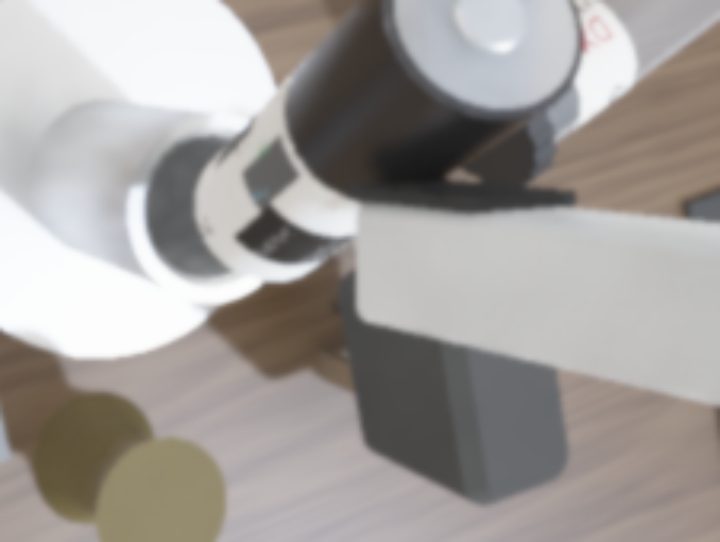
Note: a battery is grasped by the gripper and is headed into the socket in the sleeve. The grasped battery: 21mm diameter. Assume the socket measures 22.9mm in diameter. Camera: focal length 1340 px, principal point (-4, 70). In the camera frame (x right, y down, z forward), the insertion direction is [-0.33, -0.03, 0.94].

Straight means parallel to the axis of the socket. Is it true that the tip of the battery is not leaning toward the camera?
Yes
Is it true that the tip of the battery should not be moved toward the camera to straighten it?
No
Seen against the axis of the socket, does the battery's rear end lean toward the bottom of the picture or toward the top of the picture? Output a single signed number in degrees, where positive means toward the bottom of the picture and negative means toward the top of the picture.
-20
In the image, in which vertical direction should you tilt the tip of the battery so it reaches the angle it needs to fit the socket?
Up
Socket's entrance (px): (215, 207)
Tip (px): (263, 211)
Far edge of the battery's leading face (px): (332, 222)
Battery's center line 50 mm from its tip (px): (403, 90)
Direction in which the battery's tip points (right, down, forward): [-0.13, 0.37, 0.92]
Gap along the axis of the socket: 14.6 mm
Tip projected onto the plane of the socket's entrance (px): (216, 199)
